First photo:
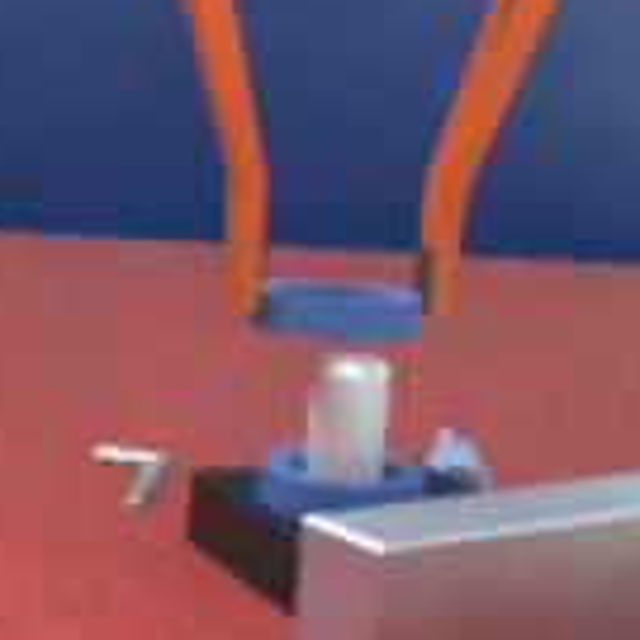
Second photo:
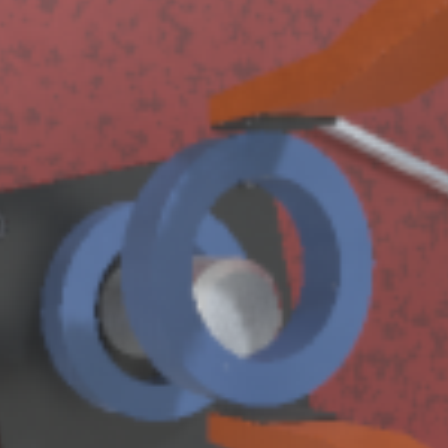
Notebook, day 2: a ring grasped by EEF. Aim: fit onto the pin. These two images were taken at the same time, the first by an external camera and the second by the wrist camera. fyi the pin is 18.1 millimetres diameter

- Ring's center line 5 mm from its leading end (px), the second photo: (253, 268)
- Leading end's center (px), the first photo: (332, 328)
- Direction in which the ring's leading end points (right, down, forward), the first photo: [-0.05, 0.99, 0.10]

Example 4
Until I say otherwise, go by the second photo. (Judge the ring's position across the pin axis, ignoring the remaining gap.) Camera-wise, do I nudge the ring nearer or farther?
farther

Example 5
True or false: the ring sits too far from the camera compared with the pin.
False
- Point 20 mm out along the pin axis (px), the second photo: (316, 320)
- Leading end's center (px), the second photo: (232, 268)
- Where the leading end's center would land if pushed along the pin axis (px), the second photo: (203, 268)
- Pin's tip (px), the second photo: (242, 315)
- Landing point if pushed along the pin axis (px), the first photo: (329, 365)
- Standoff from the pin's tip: 8.8 mm
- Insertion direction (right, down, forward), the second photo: [-0.46, 0.00, 0.89]
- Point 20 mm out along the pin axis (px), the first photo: (359, 276)

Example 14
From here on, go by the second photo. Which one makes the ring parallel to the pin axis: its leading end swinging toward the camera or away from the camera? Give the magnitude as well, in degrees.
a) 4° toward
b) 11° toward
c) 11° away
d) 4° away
d
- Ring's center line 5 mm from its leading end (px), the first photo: (334, 307)

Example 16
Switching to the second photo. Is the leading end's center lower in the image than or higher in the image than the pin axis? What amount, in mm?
7.1 mm higher

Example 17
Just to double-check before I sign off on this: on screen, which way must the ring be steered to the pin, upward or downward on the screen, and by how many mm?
Downward, 7.1 mm
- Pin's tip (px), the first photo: (352, 359)
